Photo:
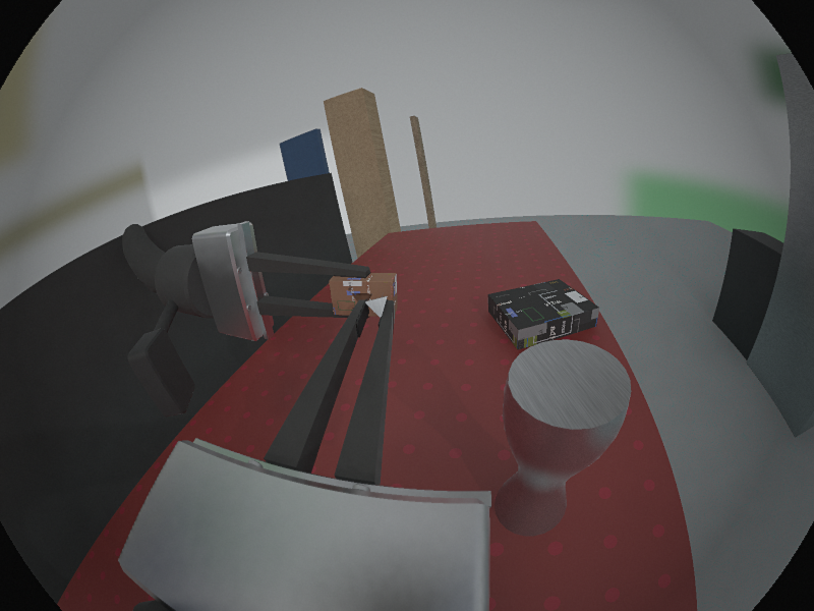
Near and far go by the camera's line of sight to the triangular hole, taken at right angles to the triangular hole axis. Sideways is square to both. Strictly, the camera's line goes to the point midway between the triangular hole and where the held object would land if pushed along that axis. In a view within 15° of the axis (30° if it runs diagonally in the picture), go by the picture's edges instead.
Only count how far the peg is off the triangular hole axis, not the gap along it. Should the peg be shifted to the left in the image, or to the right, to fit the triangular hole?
It should be shifted to the left.

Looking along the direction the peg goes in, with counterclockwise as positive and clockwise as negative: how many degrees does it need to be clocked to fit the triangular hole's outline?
-12°

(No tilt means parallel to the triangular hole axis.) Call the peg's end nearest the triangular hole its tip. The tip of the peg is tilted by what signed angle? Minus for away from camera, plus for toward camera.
-29°
